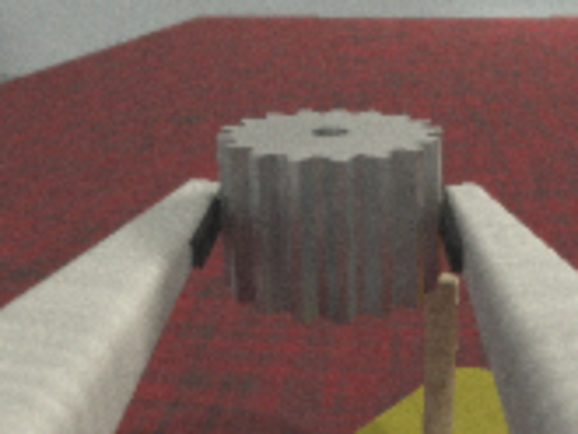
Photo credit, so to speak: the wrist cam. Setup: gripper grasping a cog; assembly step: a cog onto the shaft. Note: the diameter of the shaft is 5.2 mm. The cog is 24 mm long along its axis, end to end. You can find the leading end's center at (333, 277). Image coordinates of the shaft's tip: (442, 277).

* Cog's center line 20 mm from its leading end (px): (330, 156)
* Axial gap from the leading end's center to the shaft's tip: 1.5 mm
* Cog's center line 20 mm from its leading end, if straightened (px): (331, 156)

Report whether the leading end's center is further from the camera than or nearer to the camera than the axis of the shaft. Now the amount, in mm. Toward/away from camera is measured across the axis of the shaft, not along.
Nearer, 3.9 mm
